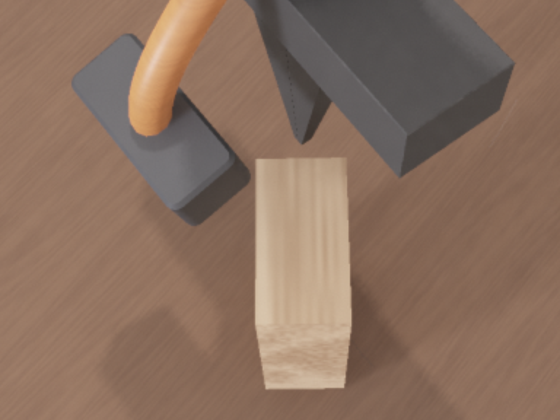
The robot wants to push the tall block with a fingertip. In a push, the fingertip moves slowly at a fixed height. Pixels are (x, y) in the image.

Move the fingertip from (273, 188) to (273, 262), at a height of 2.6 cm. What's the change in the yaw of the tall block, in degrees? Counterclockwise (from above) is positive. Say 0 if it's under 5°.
15
